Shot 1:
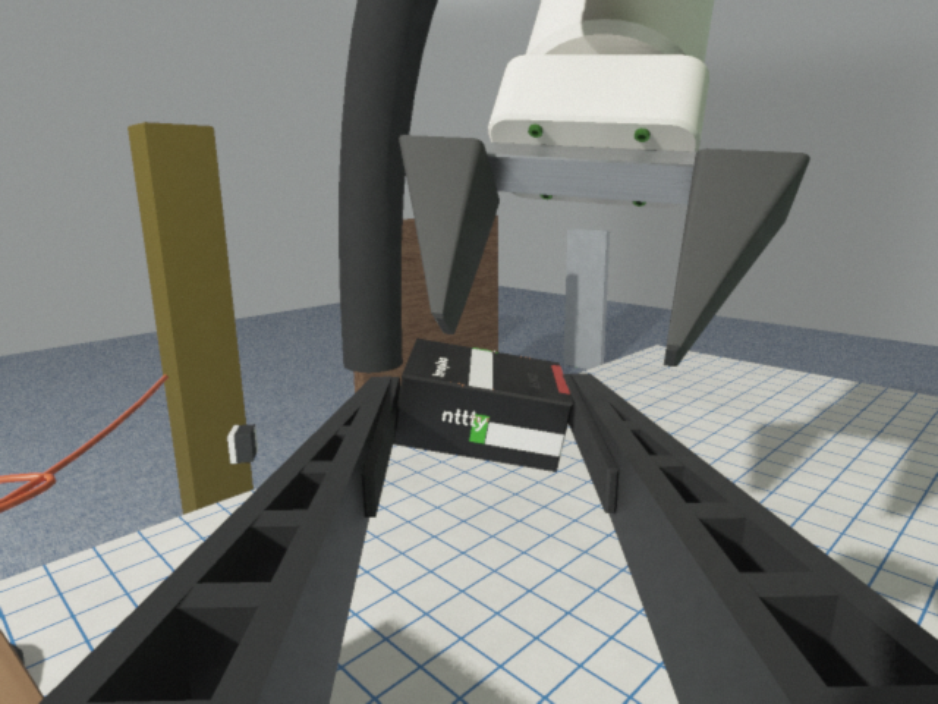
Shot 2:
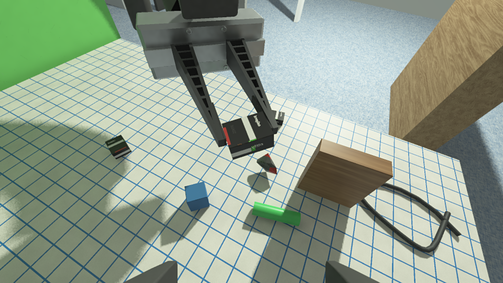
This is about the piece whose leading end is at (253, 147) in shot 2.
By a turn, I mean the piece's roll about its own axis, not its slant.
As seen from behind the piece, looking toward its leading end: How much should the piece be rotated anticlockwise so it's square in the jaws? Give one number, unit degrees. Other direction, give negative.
10
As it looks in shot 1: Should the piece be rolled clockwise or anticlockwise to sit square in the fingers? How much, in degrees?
10° anticlockwise
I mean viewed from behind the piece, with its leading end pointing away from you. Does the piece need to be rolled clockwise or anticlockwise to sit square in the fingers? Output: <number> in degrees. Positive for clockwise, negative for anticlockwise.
-10
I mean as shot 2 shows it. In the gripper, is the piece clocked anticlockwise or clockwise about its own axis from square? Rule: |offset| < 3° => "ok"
Anticlockwise
